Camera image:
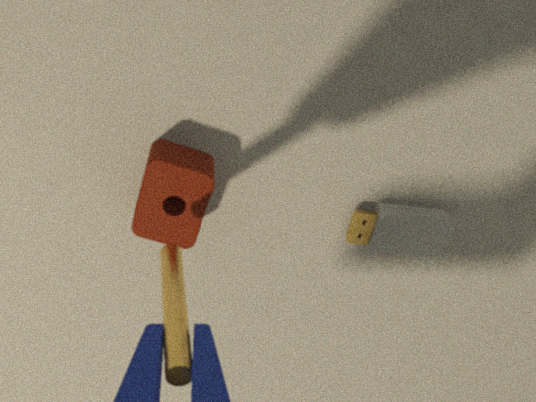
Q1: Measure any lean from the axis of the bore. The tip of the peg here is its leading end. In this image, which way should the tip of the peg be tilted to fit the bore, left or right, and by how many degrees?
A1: Right, 5 degrees

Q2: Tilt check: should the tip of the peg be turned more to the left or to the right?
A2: right

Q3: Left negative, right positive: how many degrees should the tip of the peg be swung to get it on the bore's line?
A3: 5°

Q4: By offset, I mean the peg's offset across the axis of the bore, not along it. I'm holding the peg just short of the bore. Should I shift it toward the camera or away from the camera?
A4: I should shift it toward the camera.

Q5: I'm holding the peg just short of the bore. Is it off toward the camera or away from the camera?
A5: It's off away from the camera.

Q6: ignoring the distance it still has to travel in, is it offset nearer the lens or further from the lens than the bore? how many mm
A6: further from the lens, 9 mm

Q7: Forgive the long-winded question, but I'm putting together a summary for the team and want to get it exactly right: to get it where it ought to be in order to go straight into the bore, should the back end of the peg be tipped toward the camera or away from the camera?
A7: Away

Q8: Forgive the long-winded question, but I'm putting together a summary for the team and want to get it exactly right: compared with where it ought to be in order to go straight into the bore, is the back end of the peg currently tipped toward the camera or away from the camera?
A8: Toward
